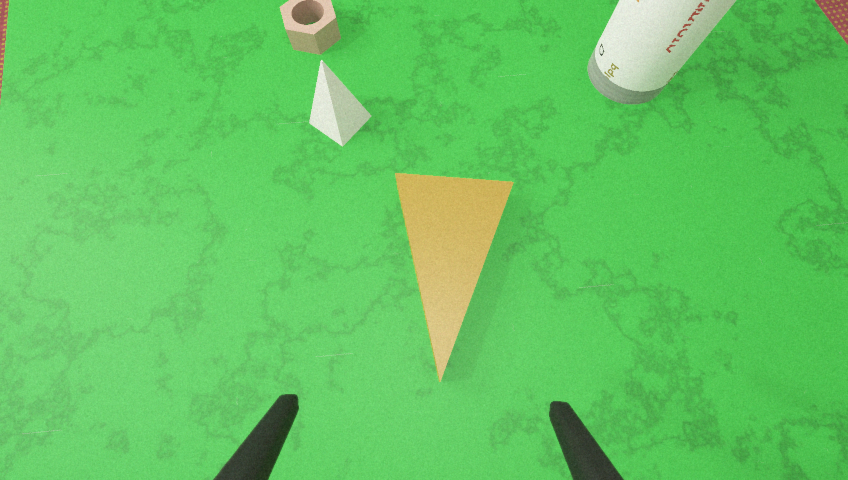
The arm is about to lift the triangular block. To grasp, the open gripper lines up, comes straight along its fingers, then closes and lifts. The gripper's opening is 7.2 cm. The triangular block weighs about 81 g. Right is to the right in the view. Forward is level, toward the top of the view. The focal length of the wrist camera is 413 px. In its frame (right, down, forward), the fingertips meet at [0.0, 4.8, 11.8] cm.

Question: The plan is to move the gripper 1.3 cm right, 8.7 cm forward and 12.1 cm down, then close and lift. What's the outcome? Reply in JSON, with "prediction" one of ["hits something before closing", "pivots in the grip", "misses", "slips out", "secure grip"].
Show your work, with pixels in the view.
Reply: Open fingertips: [387, 245] and [500, 247]
Their height above the table: 1.0 cm
Way in: clear.
The fingers overlap it by 1.3 cm from their tips.
Width at the pads: 5.0 cm
Once gripped, the pads press on it about 15° from head-on.
Weight: about 81 g
Center of mass: [449, 243]
The pads can hold that.
Answer: {"prediction": "secure grip"}

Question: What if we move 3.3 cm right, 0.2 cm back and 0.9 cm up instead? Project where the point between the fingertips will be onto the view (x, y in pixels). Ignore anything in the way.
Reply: [548, 418]

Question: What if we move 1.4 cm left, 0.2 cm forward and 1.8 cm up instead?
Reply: [368, 401]

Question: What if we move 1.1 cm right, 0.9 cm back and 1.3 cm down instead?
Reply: [457, 434]

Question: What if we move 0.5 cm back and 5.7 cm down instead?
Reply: [423, 411]

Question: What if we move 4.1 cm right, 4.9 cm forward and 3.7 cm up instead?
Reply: [596, 194]

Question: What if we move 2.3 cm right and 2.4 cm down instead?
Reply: [489, 402]

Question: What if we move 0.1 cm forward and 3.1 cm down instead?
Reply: [423, 397]

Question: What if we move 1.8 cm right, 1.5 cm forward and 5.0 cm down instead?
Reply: [468, 359]
